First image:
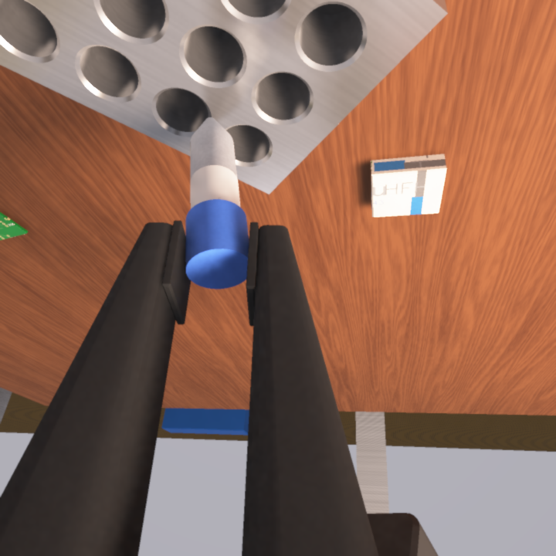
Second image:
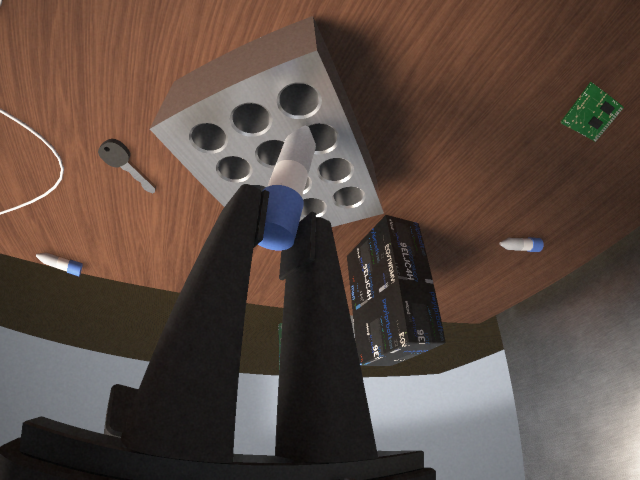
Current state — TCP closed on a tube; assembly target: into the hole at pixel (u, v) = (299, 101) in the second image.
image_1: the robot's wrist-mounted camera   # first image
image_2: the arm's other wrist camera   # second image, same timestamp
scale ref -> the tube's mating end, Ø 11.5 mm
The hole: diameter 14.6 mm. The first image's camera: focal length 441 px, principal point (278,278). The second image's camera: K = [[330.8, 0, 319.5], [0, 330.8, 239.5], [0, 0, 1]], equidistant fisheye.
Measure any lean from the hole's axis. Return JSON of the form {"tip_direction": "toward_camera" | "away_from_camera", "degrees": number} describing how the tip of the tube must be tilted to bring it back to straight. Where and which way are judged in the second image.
{"tip_direction": "toward_camera", "degrees": 2}

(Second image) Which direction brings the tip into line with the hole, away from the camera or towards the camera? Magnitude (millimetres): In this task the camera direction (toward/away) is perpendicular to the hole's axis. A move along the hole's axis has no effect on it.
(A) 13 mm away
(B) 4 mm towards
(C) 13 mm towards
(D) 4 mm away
C

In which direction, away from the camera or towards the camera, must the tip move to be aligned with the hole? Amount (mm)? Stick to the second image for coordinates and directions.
Towards, 13 mm

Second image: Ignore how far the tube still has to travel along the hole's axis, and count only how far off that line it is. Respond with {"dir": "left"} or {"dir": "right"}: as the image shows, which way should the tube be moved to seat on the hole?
{"dir": "left"}

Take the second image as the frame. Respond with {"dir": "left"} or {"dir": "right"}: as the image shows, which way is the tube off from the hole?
{"dir": "right"}

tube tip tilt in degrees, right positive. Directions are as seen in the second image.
12

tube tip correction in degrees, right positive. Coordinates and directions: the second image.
-12
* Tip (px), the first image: (210,121)
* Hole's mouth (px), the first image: (245,146)
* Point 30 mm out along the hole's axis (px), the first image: (232,227)
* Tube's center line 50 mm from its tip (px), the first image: (218,260)
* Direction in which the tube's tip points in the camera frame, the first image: [-0.12, -0.80, 0.58]
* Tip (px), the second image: (305,128)
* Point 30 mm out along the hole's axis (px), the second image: (299,155)
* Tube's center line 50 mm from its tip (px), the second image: (272,229)
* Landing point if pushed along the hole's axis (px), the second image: (305,127)
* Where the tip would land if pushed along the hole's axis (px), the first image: (210,120)

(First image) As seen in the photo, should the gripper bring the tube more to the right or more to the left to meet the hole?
It should bring it more to the right.

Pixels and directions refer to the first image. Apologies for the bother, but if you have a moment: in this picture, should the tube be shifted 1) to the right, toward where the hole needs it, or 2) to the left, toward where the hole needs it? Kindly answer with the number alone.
1
